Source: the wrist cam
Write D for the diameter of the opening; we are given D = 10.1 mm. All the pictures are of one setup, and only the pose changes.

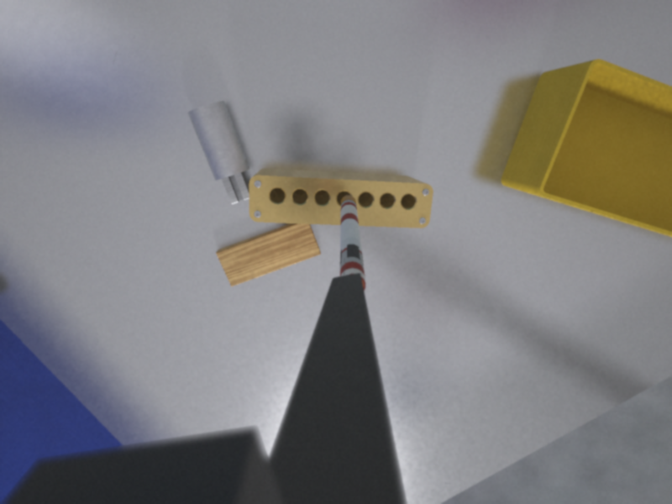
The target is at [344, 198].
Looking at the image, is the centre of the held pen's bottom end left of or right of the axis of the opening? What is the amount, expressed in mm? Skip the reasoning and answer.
Left, 1 mm
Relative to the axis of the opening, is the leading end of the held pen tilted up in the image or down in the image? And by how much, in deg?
Up, 5.3 deg
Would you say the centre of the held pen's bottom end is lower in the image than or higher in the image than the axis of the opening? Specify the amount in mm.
Higher, 2 mm
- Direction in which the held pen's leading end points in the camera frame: [0.00, -0.36, 0.93]

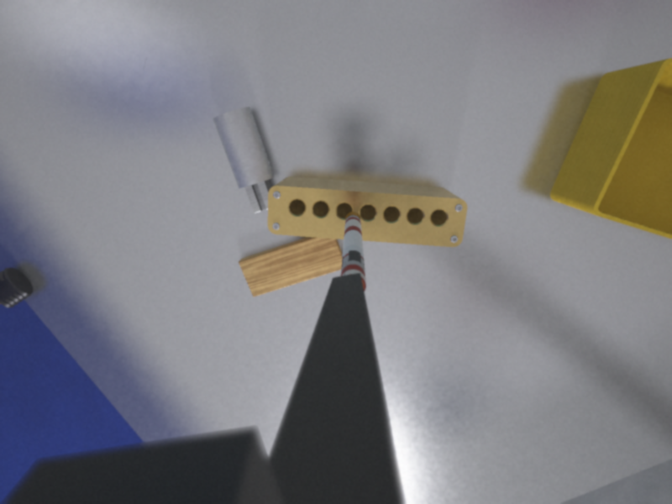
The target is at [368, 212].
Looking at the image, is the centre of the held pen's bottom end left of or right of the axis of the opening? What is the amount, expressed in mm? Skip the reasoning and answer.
Left, 9 mm
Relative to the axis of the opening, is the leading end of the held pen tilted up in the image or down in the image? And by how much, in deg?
0.0 deg
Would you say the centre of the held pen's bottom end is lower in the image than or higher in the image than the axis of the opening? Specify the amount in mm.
Lower, 2 mm
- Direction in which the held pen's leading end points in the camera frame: [0.02, -0.27, 0.96]

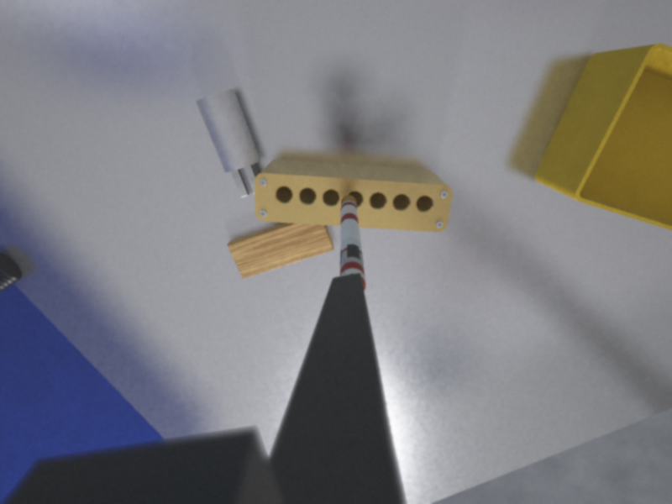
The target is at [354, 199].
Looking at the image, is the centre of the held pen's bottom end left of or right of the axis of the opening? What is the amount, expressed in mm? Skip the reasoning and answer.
Left, 4 mm
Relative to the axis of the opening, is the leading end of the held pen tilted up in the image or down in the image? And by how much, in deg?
0.0 deg
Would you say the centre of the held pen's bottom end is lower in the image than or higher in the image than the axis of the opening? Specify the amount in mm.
Higher, 1 mm
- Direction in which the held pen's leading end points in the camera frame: [0.00, -0.36, 0.93]

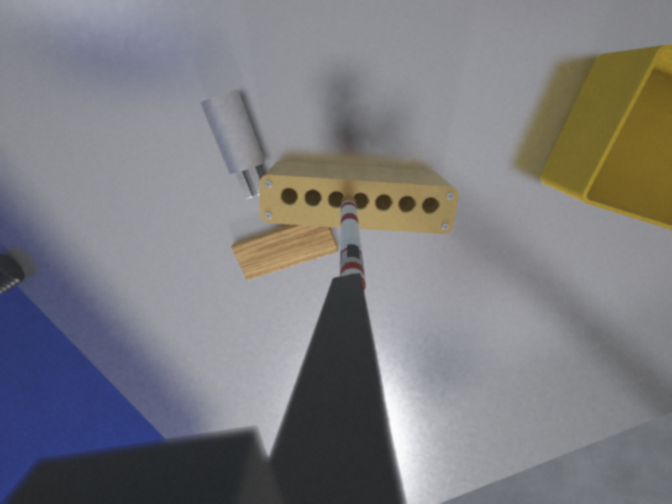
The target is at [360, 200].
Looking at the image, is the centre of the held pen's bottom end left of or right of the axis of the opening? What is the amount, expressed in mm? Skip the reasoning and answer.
Left, 7 mm
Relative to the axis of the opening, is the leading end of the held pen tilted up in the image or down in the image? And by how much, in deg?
0.0 deg
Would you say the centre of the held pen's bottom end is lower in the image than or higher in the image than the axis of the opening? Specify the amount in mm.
Higher, 2 mm
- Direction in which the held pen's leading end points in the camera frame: [0.00, -0.36, 0.93]
